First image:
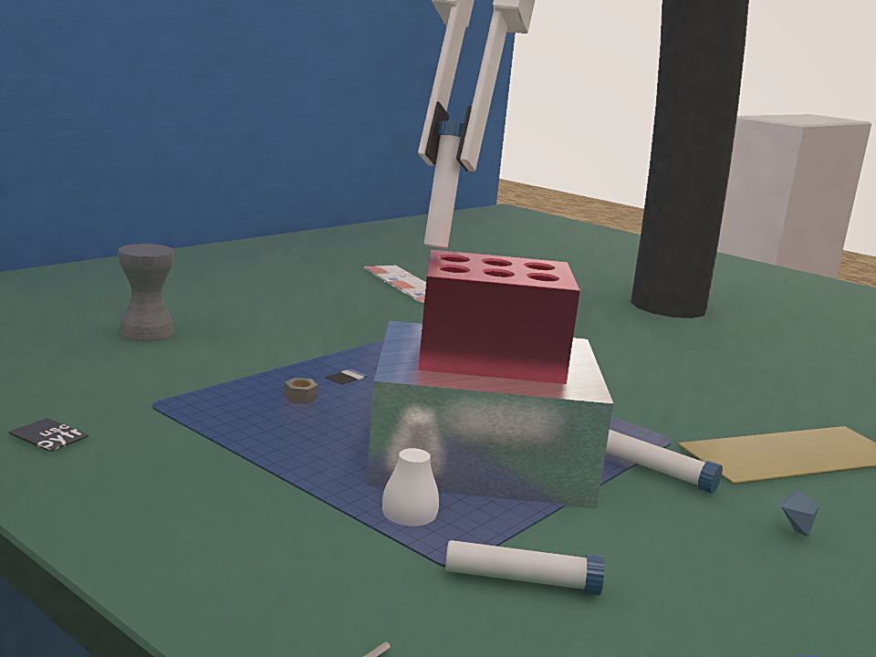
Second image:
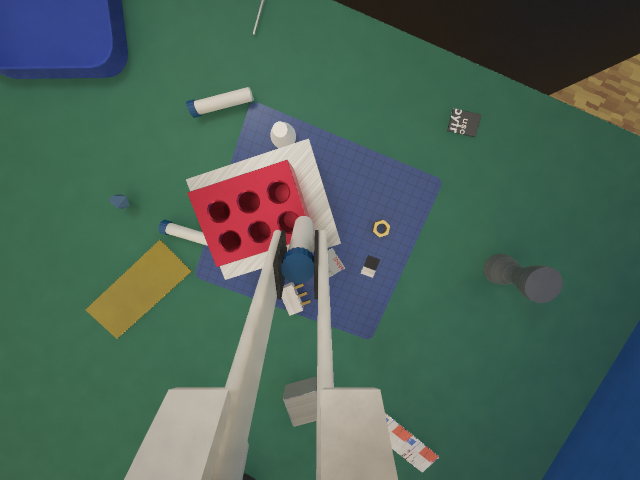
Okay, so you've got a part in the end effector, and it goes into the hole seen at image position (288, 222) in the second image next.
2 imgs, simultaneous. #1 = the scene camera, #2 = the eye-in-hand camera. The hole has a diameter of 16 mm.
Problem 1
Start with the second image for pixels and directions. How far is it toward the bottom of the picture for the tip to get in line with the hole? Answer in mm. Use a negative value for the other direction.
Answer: -0.9

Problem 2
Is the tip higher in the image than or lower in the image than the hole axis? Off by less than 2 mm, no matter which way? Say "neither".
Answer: neither

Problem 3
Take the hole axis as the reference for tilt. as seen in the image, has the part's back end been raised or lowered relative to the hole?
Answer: it's been lowered.

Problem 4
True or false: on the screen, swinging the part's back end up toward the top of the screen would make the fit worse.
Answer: False
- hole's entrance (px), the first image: [454, 258]
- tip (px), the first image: [435, 247]
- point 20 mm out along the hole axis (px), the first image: [457, 224]
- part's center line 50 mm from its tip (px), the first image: [448, 161]
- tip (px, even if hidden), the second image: [303, 224]
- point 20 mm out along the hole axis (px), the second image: [285, 224]
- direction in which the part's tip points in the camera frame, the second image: [-0.02, -0.38, 0.93]
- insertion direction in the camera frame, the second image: [-0.01, -0.15, 0.99]
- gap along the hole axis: 4.5 mm
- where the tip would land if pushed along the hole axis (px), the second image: [304, 223]
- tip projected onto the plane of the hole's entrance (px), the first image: [434, 254]
